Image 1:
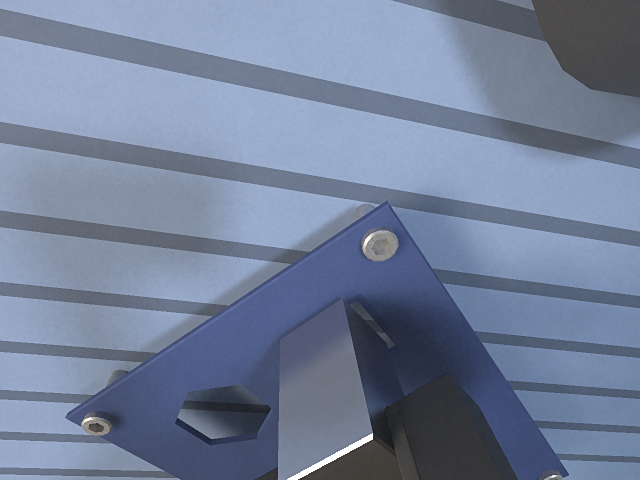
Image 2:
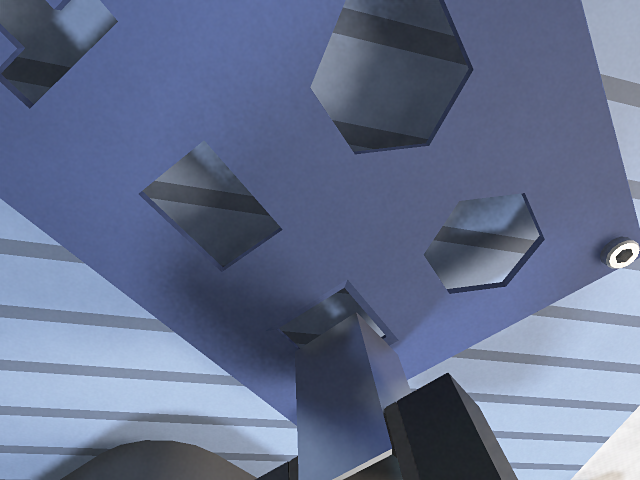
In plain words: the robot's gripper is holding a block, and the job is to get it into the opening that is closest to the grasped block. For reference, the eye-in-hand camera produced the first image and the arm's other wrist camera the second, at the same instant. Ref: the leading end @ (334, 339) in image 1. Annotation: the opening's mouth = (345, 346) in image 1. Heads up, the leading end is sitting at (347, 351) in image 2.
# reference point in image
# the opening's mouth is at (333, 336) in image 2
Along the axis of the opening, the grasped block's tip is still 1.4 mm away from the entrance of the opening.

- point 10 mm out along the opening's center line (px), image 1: (353, 383)
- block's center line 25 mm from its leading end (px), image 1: (353, 454)
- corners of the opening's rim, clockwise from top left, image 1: (290, 343), (357, 302), (398, 350), (335, 384)
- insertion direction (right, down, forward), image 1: [-0.09, -0.49, 0.87]
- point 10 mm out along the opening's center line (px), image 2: (339, 372)
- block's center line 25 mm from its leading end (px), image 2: (370, 467)
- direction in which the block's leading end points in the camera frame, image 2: [-0.09, -0.49, 0.87]
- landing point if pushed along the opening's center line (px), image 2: (346, 347)
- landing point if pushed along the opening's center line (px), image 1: (333, 335)

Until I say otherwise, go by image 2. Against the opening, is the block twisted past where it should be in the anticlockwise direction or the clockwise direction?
anticlockwise

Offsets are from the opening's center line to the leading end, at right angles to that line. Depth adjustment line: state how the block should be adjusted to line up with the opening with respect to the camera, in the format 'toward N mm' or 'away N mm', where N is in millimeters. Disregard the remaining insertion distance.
toward 4.0 mm
